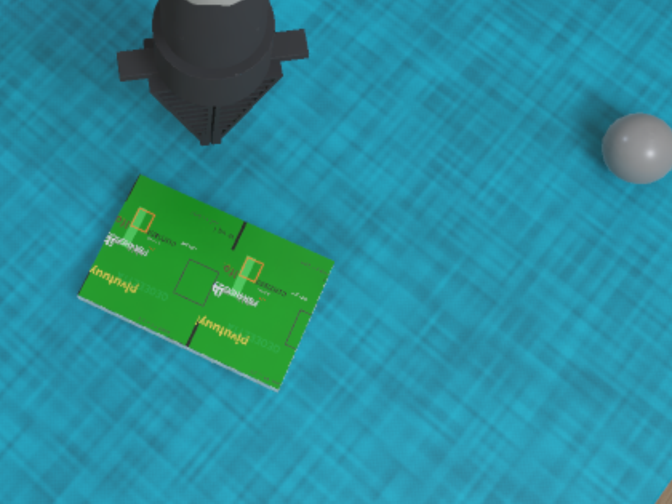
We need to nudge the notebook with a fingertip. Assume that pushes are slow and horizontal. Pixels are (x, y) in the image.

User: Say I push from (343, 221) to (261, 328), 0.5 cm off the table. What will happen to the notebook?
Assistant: It slides, and turns clockwise by about 35° (seen from above).
